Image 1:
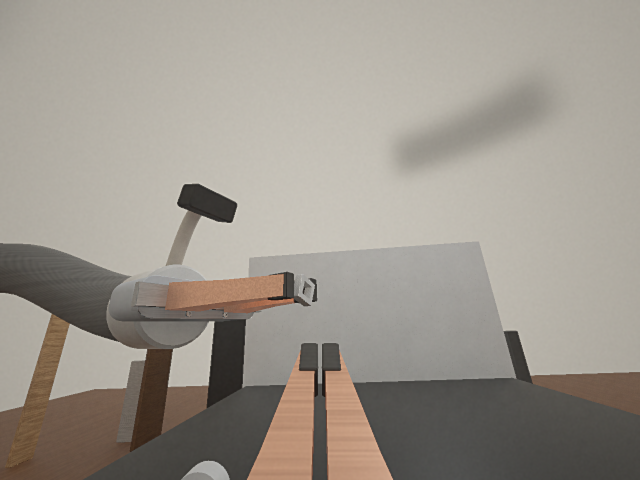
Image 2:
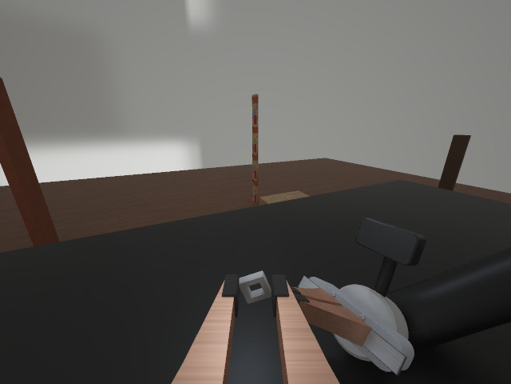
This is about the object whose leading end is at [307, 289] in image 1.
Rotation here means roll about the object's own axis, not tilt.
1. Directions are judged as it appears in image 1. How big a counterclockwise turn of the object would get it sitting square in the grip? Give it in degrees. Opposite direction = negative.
21
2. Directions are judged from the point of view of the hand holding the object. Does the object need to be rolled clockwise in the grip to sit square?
Yes
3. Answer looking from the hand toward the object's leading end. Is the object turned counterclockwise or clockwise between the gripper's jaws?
Counterclockwise
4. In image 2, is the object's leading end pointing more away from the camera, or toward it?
Away
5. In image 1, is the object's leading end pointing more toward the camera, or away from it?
Toward
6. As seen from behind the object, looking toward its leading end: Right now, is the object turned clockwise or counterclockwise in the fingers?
Counterclockwise
